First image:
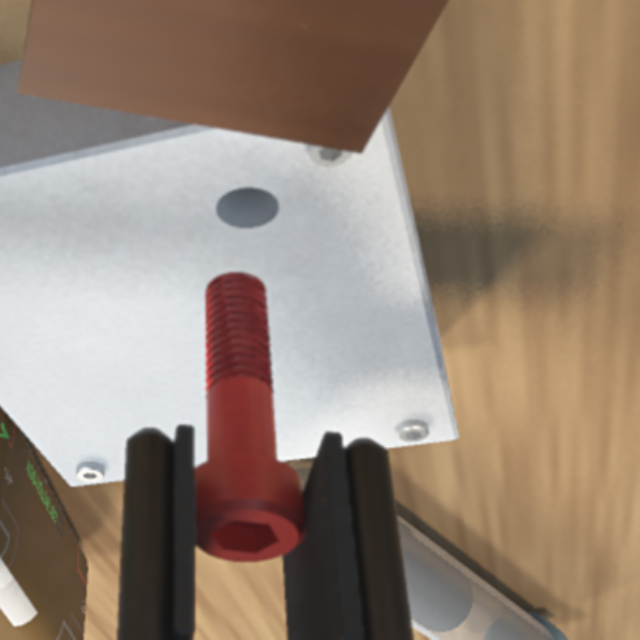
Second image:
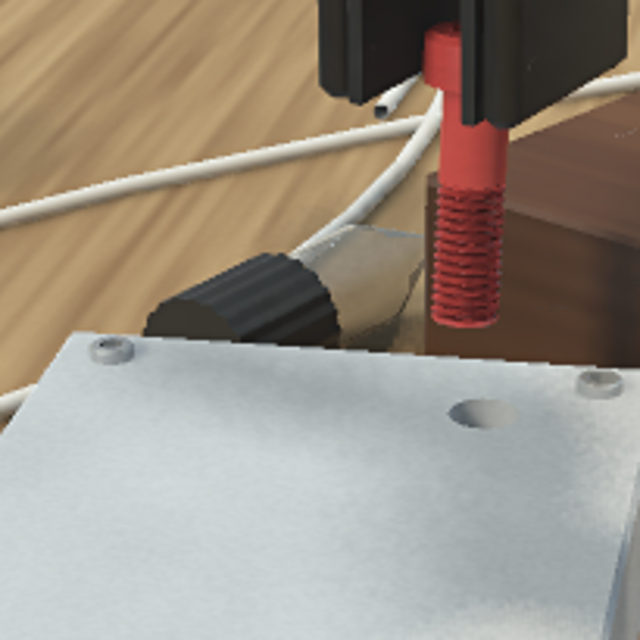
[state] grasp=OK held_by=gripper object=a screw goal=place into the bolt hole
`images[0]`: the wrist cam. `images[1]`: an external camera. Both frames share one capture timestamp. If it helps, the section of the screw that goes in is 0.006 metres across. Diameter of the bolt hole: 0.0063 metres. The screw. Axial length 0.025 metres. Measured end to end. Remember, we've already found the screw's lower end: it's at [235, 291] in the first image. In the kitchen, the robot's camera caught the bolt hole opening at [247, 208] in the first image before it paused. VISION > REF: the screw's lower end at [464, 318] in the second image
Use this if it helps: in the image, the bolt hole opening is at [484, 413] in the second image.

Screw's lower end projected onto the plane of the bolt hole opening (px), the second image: [464, 415]
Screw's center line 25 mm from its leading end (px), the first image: [244, 532]
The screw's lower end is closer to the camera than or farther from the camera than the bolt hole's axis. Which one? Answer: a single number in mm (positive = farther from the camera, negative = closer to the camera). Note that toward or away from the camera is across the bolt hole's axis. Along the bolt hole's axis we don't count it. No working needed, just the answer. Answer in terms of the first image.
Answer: +1.1
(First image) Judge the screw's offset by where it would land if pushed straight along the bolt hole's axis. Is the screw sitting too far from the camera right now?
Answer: Yes
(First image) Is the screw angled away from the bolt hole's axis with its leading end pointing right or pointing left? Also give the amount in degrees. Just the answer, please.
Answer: 0°
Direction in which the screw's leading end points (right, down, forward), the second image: [-0.04, 0.95, 0.32]
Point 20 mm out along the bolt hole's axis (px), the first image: [255, 382]
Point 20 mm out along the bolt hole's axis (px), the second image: [486, 201]
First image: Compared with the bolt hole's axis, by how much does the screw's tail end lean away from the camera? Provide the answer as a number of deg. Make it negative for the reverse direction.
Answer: -6
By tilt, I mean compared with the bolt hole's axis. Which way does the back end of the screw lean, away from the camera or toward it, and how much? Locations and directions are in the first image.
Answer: Toward the camera, 6 degrees.
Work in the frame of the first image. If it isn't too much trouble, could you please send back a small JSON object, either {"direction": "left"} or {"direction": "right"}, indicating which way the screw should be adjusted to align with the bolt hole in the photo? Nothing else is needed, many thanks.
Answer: {"direction": "right"}
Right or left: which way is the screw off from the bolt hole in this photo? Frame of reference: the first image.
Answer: It's off to the left.
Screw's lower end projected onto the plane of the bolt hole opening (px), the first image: [232, 216]
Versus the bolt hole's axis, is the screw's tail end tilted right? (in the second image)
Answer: Yes
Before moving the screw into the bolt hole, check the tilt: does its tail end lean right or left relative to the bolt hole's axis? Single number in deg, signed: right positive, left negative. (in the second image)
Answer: +2
